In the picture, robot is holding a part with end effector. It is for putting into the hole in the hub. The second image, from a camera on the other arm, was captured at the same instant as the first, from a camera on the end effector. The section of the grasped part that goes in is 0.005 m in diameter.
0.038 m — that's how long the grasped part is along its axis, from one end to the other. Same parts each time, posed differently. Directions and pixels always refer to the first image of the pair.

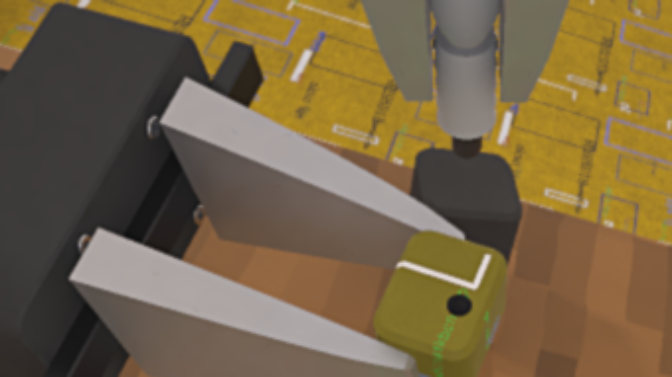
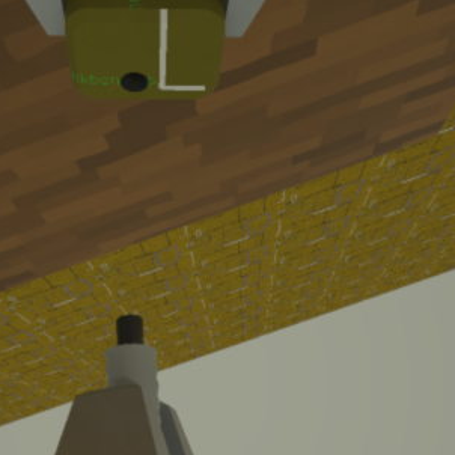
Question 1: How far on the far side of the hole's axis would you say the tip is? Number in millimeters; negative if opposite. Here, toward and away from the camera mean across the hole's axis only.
-2

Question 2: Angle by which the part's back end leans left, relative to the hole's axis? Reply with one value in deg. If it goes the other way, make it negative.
-1

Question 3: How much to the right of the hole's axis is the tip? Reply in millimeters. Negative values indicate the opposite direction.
2

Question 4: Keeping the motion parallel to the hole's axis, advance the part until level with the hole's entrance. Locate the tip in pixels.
(471, 313)

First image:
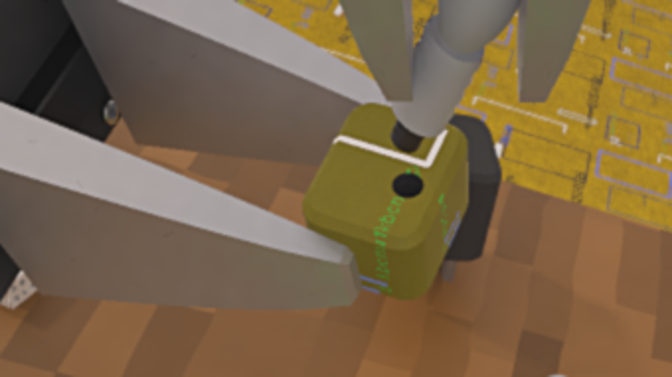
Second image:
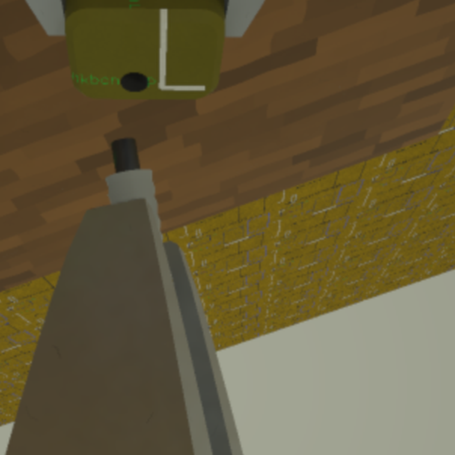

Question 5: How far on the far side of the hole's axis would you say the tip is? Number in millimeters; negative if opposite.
-3

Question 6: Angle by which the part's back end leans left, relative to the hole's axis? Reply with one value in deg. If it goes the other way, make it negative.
-25

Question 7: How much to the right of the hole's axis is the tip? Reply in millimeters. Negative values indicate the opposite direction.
0

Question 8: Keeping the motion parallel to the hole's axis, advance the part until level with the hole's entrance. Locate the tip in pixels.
(409, 197)

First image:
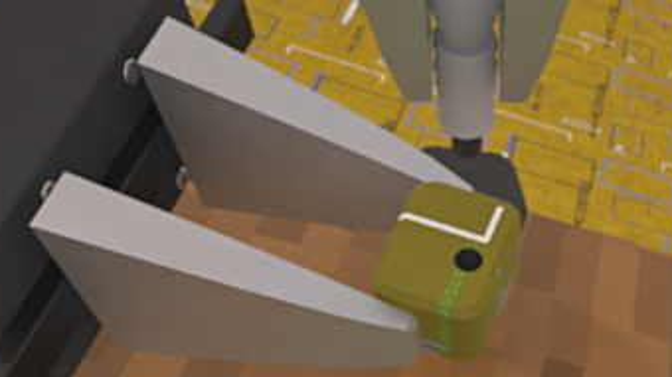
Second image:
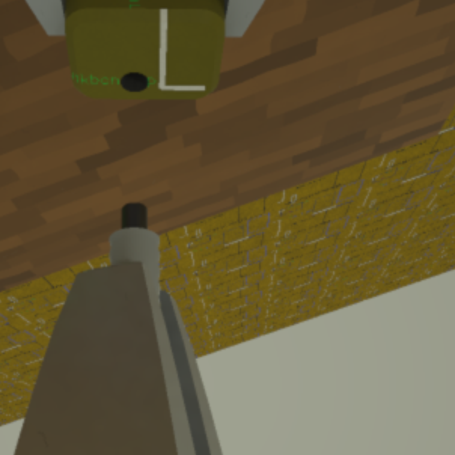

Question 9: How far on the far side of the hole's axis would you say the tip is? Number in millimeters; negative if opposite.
0

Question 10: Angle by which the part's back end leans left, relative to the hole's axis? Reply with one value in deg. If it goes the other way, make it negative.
0

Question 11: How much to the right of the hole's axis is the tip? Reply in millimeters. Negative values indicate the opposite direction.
0

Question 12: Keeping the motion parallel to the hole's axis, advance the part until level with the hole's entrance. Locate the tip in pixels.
(468, 259)

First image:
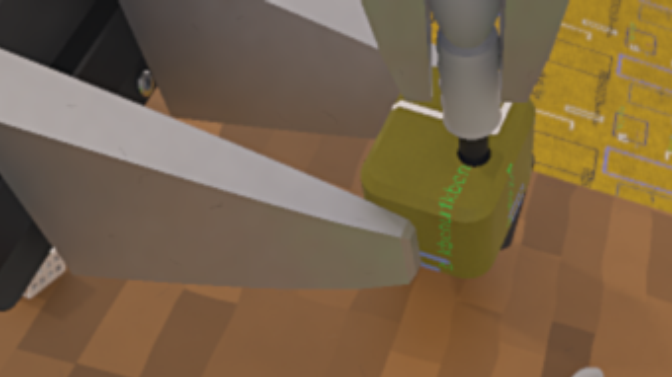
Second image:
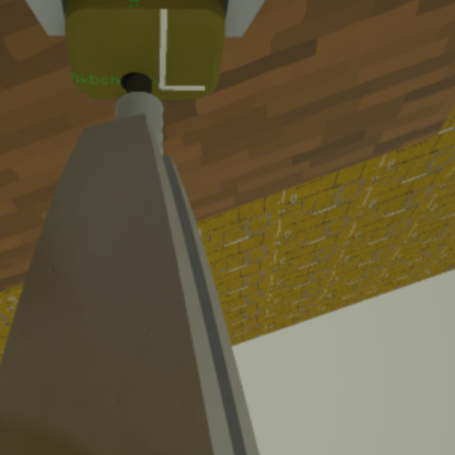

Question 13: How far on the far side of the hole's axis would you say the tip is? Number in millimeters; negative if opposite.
1

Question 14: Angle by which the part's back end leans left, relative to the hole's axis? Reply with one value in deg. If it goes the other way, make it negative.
2

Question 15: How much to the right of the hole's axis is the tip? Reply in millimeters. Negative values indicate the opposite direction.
0

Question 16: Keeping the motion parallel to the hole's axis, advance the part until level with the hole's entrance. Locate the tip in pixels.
(473, 148)

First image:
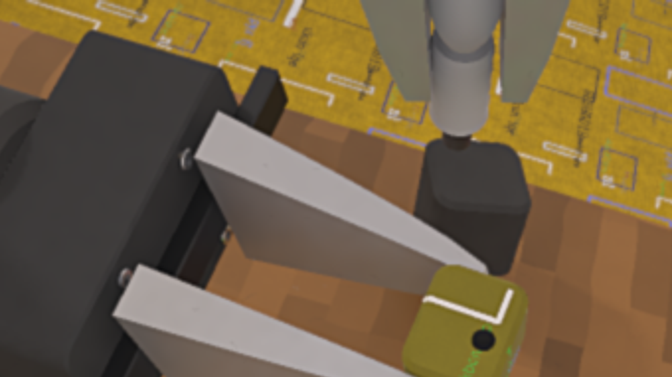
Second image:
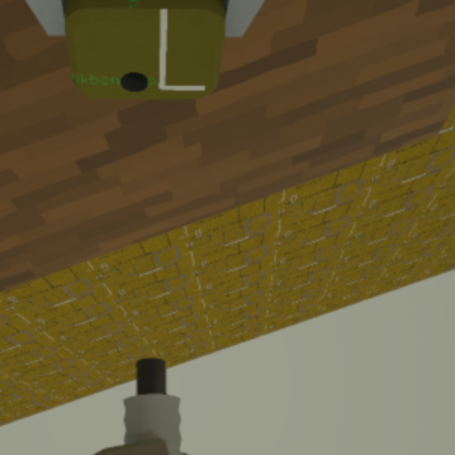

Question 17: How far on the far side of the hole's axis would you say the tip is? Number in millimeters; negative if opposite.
5

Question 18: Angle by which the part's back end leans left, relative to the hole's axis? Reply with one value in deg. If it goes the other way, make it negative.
-4

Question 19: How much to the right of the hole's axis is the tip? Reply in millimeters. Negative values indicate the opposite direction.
-5

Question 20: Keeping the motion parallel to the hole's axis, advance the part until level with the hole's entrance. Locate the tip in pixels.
(462, 320)

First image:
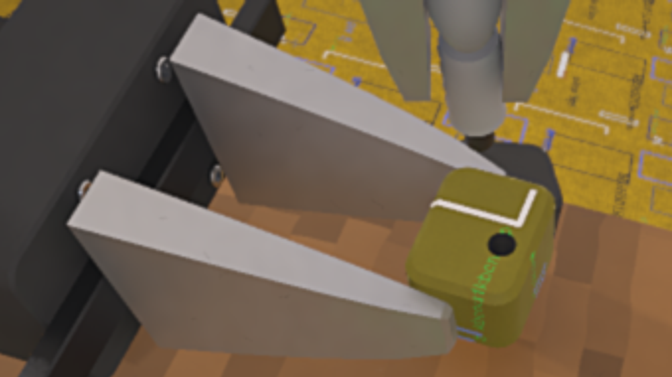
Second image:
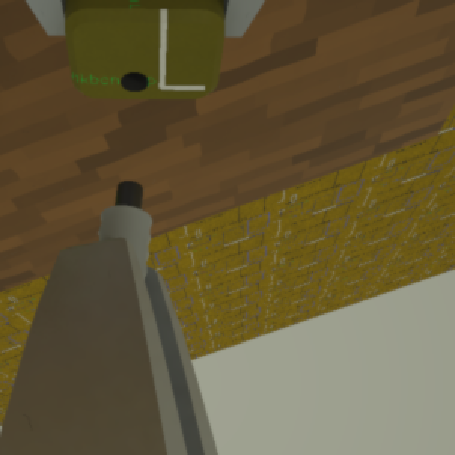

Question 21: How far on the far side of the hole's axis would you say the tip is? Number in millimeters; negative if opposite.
0

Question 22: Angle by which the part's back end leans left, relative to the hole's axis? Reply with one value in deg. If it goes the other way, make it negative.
2

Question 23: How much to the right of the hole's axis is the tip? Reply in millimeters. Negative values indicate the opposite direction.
-3

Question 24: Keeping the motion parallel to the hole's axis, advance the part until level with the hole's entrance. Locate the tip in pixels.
(486, 243)
